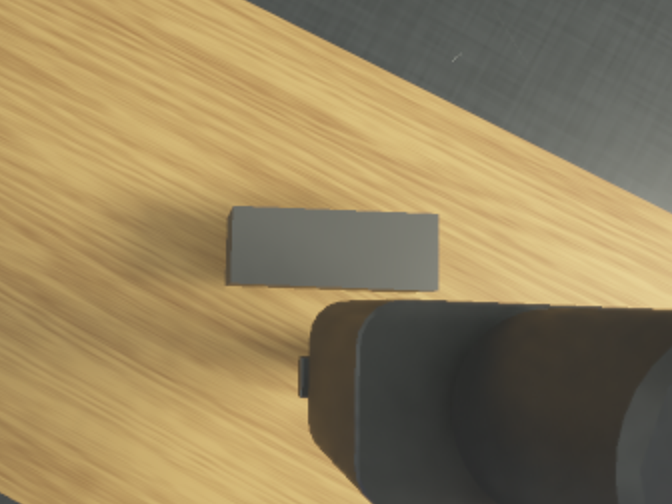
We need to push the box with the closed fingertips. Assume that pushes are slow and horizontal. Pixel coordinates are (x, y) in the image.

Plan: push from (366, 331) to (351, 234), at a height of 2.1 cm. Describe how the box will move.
It slides, and turns counterclockwise by about 30° (seen from above).
